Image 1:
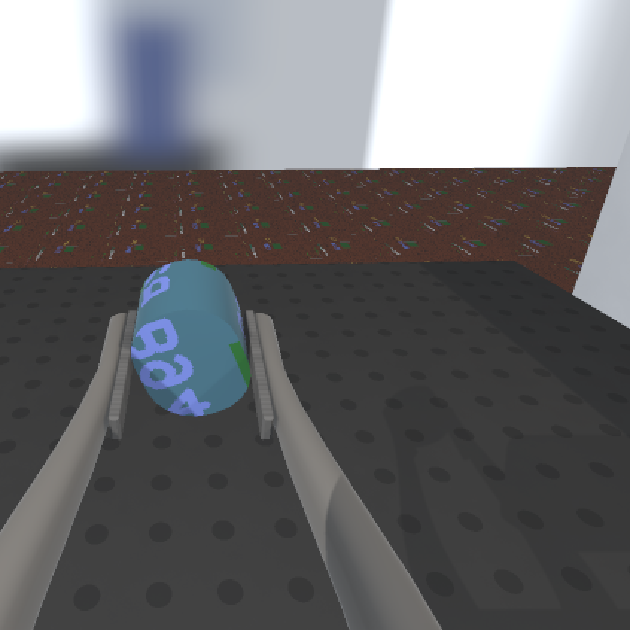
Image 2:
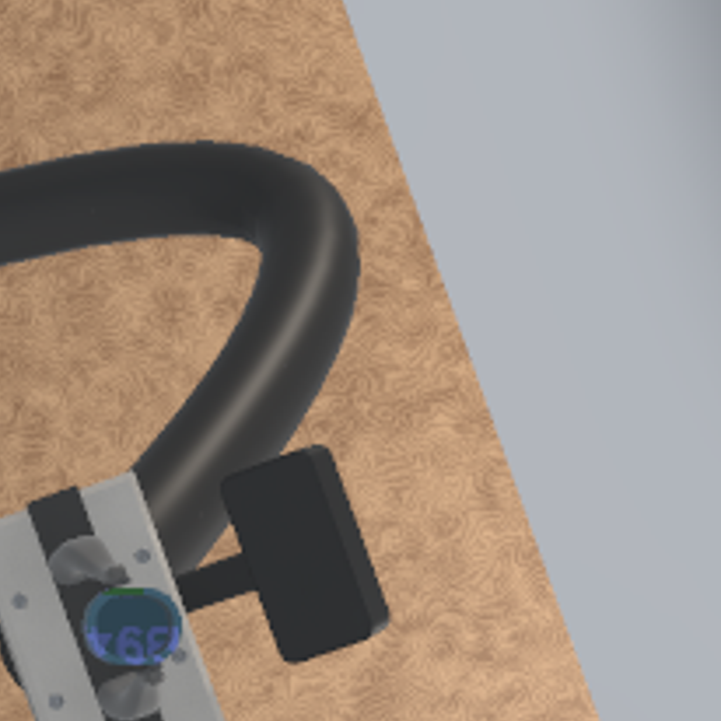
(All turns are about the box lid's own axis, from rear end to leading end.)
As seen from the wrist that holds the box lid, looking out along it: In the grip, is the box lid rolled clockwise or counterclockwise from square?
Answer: Counterclockwise

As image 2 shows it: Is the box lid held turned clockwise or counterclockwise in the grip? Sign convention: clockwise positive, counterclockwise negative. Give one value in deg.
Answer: 21
